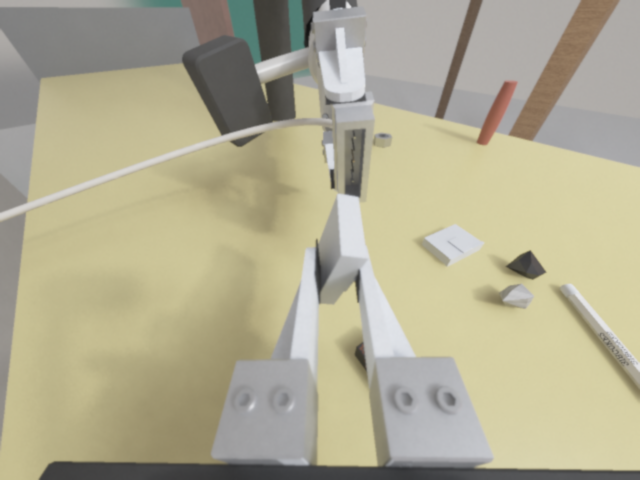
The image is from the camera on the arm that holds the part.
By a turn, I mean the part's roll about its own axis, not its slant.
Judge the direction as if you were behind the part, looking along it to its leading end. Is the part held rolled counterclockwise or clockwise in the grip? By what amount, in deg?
Clockwise, 18 degrees

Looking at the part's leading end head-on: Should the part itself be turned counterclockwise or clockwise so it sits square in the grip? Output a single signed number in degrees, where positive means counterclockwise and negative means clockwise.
-18

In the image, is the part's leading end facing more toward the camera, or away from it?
Away

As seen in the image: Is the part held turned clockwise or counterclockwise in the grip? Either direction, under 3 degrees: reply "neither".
Clockwise

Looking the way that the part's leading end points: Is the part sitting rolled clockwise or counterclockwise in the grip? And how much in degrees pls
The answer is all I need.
Clockwise, 18 degrees
